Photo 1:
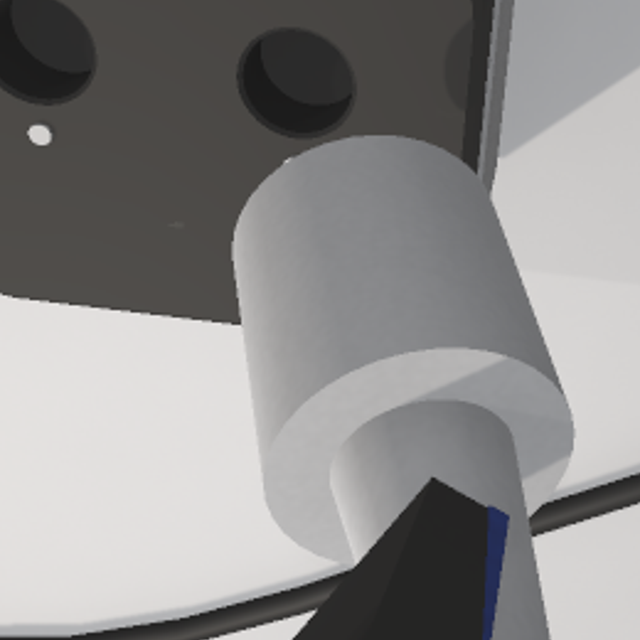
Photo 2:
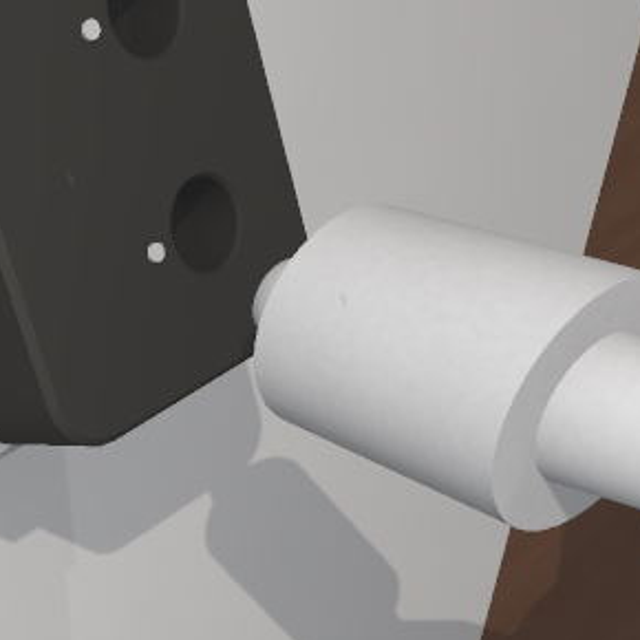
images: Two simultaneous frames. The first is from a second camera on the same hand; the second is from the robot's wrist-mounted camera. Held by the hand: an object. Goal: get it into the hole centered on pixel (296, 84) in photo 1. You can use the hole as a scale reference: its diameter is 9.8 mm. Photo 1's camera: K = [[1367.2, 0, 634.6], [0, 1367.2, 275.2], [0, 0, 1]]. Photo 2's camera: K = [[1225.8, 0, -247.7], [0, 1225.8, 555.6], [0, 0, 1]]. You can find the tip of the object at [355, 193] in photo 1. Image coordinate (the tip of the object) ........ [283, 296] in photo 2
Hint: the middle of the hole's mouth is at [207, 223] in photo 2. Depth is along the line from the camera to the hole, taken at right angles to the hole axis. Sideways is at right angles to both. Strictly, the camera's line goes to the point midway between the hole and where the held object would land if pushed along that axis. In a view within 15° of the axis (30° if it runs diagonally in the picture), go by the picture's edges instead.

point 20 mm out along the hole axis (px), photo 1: [241, 178]
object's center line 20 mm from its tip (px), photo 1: [394, 350]
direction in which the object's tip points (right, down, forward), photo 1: [-0.29, -0.63, 0.72]
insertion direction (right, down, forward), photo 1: [0.00, -0.48, 0.87]
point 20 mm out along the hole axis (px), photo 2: [378, 193]
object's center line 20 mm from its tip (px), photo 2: [461, 361]
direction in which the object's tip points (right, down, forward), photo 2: [-0.42, -0.44, 0.79]
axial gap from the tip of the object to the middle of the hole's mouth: 11.0 mm
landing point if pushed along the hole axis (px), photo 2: [197, 305]
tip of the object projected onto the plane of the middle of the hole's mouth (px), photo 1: [376, 141]

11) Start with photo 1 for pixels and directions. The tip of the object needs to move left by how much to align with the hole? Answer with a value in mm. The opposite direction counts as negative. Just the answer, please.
+8.5

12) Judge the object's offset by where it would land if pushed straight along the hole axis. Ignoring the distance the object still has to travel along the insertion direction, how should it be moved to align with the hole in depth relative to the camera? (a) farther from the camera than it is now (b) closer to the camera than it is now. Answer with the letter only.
b

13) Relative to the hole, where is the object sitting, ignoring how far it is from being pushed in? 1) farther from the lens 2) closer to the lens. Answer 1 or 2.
1

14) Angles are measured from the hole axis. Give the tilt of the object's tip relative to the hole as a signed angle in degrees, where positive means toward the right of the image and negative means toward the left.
-21°

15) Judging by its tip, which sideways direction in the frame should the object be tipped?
Right

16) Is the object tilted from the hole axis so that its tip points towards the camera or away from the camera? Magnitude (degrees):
2° towards

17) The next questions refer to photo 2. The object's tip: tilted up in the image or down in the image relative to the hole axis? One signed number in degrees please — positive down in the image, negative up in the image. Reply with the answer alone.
-20

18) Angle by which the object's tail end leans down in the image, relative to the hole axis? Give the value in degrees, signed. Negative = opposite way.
+20
